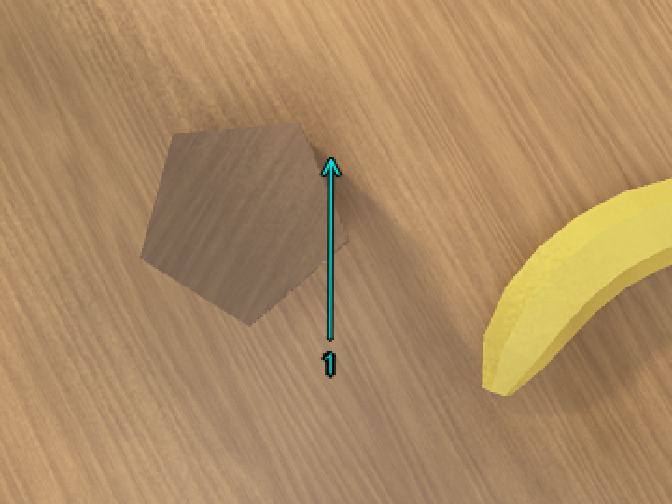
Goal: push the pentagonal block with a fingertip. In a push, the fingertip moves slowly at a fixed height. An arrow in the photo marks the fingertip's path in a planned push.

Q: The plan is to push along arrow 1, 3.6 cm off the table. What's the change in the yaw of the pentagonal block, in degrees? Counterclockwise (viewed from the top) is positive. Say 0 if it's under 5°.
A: 41
